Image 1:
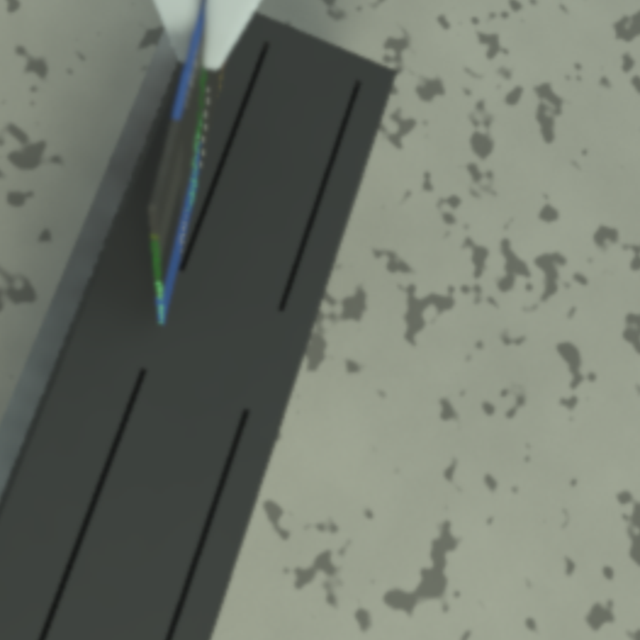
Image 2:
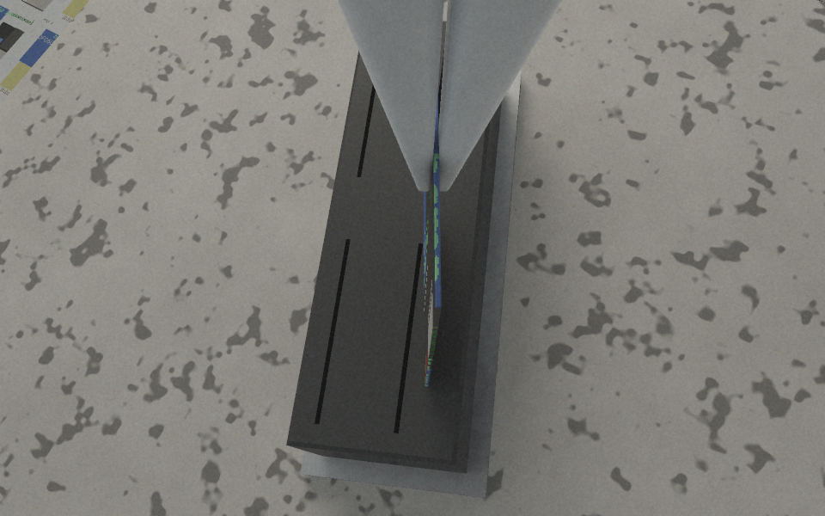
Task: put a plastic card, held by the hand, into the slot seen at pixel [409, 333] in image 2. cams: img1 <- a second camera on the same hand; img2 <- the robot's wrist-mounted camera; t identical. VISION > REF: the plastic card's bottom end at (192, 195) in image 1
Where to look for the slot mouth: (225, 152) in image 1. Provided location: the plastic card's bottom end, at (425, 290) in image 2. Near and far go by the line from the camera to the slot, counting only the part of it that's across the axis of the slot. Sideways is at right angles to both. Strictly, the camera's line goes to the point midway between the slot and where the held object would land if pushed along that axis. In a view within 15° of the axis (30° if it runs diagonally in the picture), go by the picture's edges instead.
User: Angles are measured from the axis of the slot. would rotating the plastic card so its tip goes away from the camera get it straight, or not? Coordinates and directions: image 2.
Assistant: no
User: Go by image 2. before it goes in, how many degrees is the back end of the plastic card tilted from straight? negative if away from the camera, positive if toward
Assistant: +6°
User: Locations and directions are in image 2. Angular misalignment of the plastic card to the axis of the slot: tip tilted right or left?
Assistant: left
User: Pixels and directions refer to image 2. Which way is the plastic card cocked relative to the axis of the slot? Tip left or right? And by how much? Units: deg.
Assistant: 7° left
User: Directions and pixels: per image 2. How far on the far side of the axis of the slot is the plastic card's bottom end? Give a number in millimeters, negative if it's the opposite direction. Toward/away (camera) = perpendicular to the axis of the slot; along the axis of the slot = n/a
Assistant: 8.2
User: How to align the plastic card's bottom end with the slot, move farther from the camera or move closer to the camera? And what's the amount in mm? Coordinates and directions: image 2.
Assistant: 8.2 mm closer
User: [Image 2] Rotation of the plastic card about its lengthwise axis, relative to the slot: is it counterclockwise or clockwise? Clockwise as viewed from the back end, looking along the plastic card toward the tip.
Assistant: counterclockwise
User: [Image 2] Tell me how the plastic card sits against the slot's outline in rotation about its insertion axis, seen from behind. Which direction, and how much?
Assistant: Counterclockwise, 7 degrees
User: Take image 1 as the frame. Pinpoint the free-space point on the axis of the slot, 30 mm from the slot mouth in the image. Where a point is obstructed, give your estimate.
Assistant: (258, 111)
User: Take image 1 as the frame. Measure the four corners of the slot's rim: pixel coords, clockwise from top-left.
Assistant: (263, 44), (268, 47), (185, 267), (179, 265)
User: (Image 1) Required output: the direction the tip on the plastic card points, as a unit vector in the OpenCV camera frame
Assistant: [-0.01, 0.32, 0.95]
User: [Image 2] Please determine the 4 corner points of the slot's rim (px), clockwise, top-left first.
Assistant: (418, 246), (422, 246), (399, 429), (394, 429)
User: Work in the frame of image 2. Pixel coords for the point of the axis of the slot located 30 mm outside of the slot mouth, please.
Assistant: (389, 302)
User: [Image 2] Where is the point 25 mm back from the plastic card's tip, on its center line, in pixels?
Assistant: (427, 262)
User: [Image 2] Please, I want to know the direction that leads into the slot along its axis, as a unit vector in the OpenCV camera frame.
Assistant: [0.15, 0.35, 0.92]
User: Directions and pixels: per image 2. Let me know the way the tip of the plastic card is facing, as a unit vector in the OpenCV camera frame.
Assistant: [-0.01, 0.32, 0.95]
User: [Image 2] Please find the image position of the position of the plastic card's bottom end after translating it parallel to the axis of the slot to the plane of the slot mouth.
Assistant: (426, 292)
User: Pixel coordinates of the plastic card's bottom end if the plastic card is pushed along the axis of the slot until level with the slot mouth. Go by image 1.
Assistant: (190, 198)
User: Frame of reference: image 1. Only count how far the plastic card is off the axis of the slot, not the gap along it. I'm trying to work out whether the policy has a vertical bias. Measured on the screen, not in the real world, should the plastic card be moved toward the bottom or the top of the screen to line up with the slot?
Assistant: Top
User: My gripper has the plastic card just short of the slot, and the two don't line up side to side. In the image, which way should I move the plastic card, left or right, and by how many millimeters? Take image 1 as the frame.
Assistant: Right, 7.7 mm
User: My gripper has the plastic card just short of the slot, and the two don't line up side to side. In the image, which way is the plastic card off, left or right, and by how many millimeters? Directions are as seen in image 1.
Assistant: Left, 7.7 mm
